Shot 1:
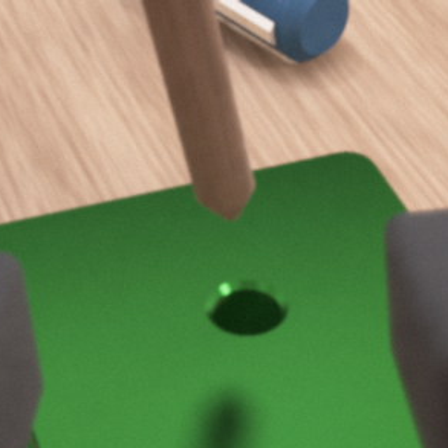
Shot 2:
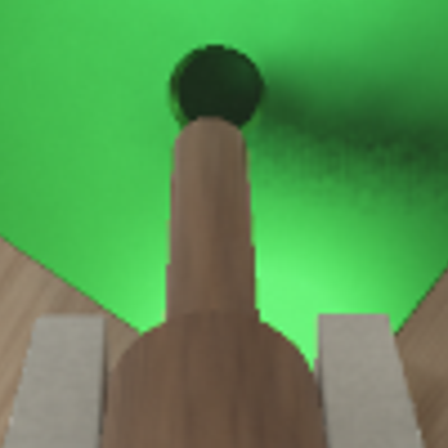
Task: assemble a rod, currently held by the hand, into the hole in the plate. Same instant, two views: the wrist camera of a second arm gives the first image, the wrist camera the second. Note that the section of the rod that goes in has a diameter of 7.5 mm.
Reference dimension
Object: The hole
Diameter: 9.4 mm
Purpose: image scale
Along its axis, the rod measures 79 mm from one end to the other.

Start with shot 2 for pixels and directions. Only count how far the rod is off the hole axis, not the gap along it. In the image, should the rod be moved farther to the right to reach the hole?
No
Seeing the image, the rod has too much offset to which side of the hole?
The right
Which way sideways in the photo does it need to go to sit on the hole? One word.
left
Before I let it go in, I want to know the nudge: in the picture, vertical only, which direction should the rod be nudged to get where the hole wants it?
Up
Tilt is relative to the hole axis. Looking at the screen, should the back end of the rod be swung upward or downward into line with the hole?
upward
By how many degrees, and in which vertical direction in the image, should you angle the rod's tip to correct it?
6° down
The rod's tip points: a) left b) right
a
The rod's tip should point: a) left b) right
b
